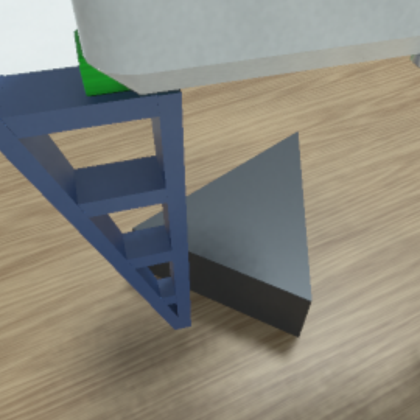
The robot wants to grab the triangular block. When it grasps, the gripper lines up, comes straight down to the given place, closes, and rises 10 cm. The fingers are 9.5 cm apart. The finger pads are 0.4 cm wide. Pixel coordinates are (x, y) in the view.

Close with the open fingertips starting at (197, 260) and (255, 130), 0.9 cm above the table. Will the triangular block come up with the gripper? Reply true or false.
false
